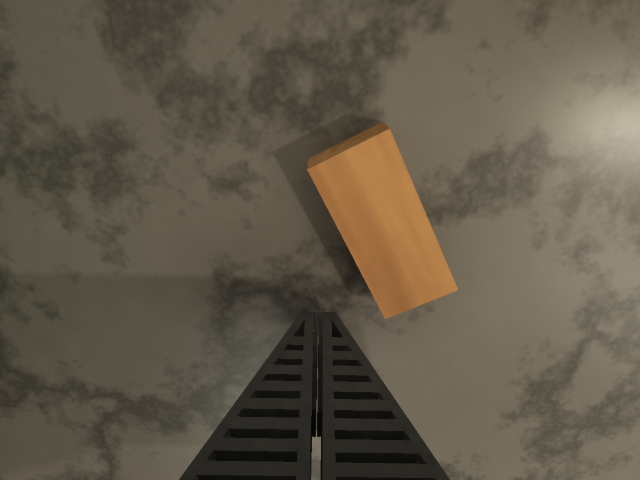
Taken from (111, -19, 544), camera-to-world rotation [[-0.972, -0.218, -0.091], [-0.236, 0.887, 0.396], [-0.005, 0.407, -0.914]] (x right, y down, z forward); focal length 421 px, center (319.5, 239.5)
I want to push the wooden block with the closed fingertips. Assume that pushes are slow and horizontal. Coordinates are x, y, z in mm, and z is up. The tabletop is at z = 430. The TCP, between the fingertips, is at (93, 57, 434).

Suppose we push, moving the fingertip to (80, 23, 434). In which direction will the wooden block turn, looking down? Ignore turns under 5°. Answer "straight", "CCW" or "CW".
CCW

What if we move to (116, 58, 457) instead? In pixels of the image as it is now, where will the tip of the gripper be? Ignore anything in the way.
(231, 366)
